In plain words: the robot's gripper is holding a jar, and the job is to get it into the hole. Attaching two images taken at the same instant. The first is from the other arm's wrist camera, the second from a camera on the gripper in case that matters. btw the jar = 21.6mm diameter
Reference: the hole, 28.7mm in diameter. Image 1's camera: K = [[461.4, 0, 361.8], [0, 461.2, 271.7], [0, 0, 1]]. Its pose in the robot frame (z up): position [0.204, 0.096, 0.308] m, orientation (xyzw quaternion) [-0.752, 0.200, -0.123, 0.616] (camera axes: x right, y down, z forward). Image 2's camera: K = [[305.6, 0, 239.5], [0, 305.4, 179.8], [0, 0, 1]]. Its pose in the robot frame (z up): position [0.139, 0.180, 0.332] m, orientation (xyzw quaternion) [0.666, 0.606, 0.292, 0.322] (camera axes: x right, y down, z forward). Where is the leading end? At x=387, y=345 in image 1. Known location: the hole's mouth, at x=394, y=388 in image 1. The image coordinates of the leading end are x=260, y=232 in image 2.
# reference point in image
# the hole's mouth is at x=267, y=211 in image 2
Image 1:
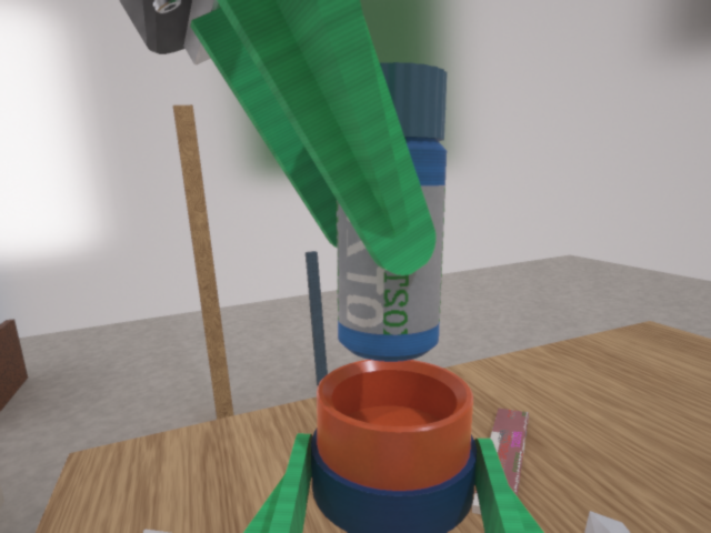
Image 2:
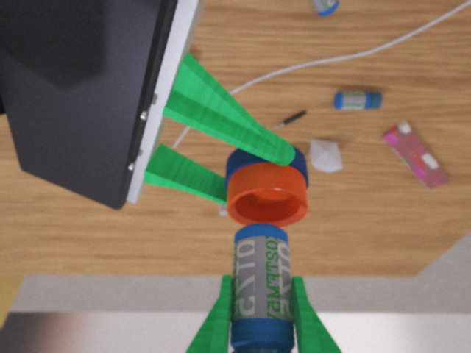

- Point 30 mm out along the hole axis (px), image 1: x=396, y=259
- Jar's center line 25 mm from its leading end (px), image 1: x=389, y=230
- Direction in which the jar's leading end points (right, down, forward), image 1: [0.00, 0.98, 0.21]
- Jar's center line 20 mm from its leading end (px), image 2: x=261, y=282
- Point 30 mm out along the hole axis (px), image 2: x=268, y=280
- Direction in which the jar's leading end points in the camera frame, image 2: [0.03, -0.82, 0.57]
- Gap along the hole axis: 11.9 mm
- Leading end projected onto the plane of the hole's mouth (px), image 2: x=260, y=207
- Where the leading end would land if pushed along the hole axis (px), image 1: x=386, y=396
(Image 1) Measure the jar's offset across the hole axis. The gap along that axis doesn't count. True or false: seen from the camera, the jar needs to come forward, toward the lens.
False
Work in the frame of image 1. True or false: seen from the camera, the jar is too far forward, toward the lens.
True
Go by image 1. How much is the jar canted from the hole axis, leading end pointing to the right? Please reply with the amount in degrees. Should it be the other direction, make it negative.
0
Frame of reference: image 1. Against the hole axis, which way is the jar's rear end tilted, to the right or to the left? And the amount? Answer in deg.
0 degrees
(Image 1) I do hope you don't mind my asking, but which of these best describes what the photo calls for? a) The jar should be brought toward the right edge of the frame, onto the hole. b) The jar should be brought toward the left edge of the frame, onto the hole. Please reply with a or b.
a
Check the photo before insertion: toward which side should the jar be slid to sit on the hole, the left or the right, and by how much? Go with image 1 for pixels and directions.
The right, 1.6 mm
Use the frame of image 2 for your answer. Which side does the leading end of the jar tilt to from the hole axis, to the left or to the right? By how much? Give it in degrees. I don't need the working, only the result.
0 degrees
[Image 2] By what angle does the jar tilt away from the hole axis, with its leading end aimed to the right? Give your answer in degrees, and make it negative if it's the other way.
0
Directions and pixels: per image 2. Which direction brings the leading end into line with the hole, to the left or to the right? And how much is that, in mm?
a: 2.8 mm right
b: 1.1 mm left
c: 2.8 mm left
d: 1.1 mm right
a
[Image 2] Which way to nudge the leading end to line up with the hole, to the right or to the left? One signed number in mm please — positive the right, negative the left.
2.8
